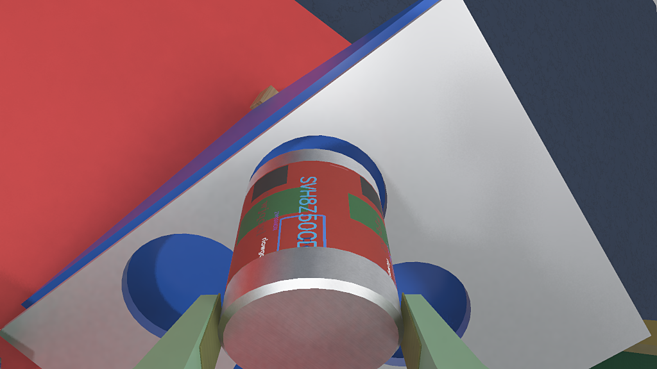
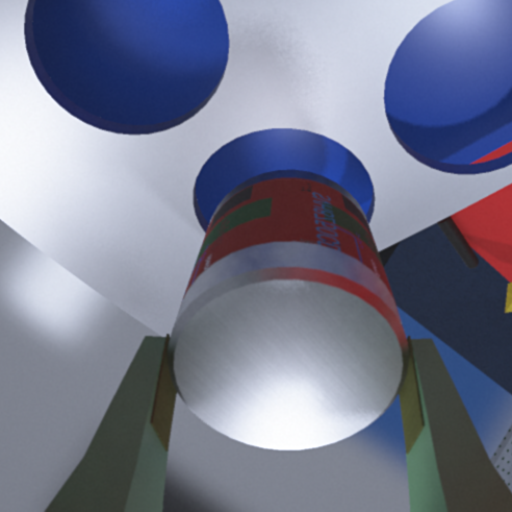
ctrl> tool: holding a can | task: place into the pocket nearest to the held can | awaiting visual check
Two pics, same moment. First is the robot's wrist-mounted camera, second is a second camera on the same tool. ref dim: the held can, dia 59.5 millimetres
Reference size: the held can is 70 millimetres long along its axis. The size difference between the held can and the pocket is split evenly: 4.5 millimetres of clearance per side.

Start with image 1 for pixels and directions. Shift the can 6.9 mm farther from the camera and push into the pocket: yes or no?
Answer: No. Swing the can's rear end 18 deg closer to the camera, pivoting on its leading end. Then make that move, and guide it straight in.
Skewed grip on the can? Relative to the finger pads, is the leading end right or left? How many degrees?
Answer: 0 deg
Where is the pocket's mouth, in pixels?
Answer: [317, 204]
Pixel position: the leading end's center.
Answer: [312, 201]
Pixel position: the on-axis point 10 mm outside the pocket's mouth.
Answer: [317, 212]
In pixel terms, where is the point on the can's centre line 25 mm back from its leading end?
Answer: [312, 242]
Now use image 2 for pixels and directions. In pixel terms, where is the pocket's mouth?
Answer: [283, 206]
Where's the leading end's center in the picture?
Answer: [289, 246]
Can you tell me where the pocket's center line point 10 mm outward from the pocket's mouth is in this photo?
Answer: [283, 224]
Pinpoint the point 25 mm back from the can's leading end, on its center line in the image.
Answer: [288, 282]
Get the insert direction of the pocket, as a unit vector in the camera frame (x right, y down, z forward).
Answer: [0.02, -0.65, 0.76]
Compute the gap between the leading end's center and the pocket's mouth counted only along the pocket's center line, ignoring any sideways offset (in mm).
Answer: 13.9
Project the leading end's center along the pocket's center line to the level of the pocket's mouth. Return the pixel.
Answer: [289, 220]
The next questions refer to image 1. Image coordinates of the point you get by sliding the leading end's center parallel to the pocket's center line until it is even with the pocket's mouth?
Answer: [312, 190]
